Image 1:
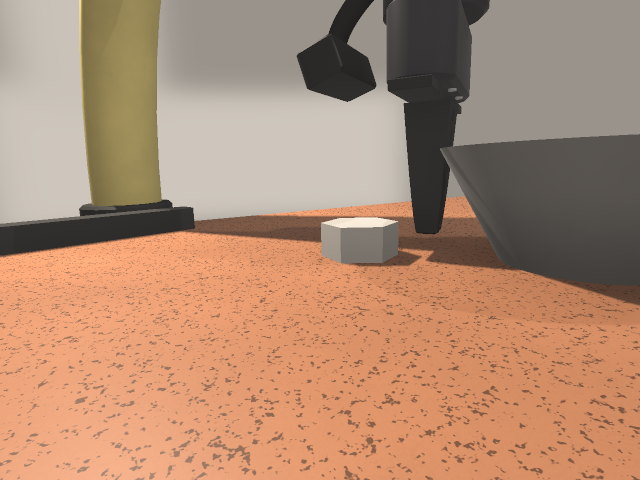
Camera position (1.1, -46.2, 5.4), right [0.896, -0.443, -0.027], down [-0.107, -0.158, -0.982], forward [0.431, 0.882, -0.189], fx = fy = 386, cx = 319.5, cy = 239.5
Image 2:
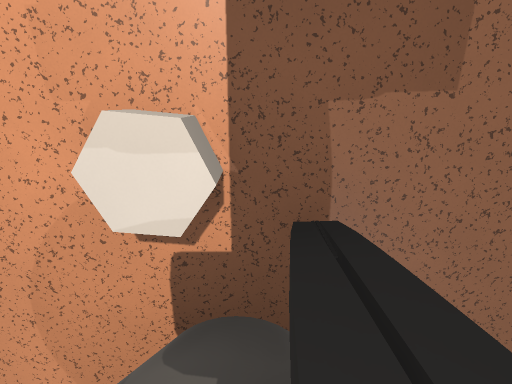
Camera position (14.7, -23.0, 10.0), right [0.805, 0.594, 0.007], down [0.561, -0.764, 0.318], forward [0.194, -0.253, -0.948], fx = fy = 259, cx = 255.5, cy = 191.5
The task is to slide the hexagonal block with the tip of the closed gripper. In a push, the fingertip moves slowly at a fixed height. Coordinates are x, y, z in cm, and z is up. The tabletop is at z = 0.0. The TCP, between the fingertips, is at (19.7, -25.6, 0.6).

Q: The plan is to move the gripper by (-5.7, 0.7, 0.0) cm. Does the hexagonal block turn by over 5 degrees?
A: Yes

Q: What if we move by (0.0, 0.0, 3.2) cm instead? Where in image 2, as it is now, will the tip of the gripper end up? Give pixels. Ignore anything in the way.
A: (337, 286)

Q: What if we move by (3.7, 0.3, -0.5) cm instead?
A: (377, 268)
